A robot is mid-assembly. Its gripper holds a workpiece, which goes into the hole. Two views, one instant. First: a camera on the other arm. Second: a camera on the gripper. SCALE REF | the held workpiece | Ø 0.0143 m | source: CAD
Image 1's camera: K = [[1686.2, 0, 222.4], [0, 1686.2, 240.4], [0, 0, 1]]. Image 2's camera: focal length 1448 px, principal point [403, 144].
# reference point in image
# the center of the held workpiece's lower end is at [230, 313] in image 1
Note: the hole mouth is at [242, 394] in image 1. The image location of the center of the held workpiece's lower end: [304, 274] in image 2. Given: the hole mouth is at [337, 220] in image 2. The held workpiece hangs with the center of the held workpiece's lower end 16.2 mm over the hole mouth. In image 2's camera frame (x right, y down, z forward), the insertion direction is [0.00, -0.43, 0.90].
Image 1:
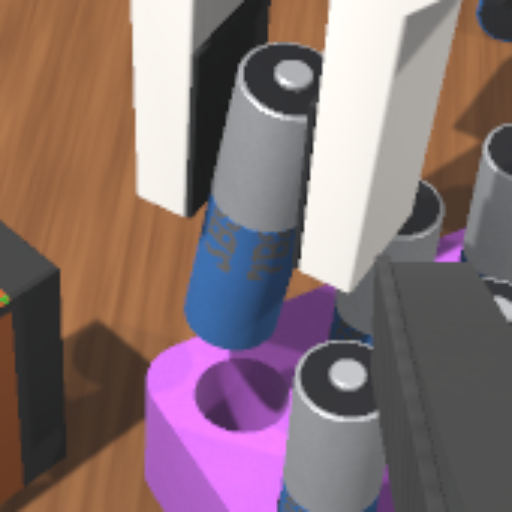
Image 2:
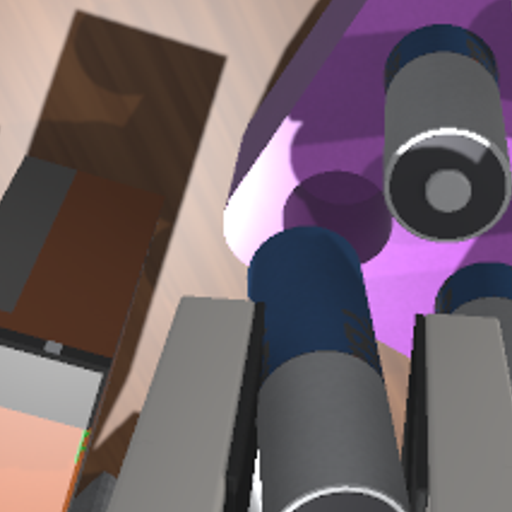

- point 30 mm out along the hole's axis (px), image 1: [253, 263]
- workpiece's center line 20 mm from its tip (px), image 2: [316, 366]
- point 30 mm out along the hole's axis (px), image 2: [326, 343]
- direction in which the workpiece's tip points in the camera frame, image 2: [-0.13, -0.43, 0.89]
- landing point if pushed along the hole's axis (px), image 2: [311, 213]
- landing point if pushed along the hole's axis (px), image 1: [225, 381]
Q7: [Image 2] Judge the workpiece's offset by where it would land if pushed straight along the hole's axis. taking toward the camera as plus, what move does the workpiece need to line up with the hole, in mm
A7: -0.7 mm
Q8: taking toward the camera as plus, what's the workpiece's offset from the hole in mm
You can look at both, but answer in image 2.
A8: +0.7 mm
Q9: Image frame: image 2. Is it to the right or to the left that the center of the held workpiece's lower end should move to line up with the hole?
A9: right
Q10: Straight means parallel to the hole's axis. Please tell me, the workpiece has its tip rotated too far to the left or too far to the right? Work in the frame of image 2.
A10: Too far to the left.
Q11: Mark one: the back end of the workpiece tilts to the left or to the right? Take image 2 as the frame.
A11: right
